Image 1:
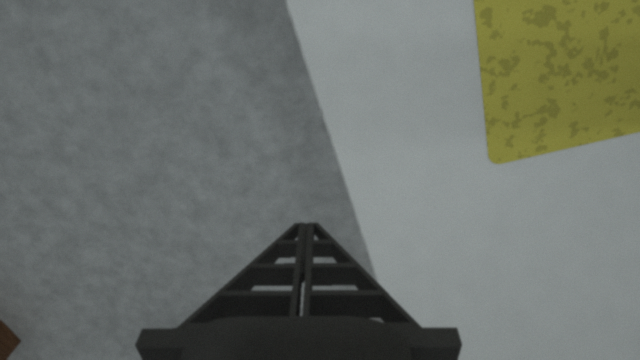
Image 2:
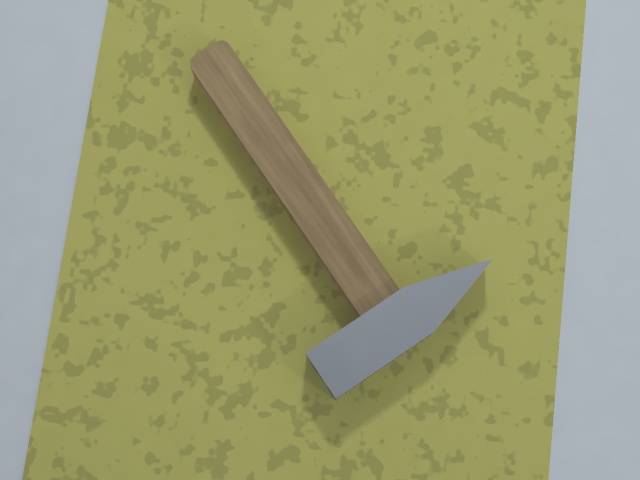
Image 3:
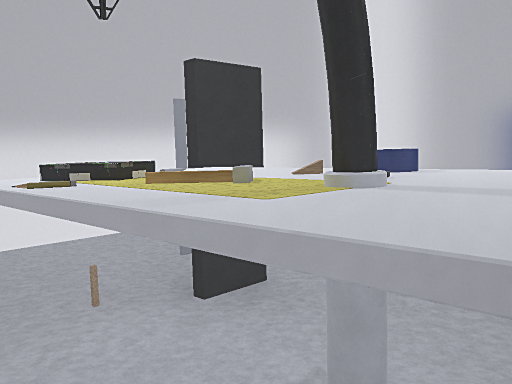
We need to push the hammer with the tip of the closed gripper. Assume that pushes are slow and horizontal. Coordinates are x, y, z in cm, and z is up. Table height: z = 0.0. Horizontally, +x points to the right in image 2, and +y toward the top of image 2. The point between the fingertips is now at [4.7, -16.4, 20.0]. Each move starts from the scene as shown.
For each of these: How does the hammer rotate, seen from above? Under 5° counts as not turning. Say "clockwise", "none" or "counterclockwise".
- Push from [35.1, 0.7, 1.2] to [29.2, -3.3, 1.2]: counterclockwise
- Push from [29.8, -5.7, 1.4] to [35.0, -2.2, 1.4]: clockwise
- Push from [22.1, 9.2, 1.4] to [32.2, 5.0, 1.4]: clockwise
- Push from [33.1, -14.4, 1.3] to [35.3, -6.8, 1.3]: clockwise
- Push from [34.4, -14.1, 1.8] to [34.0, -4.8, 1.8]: clockwise
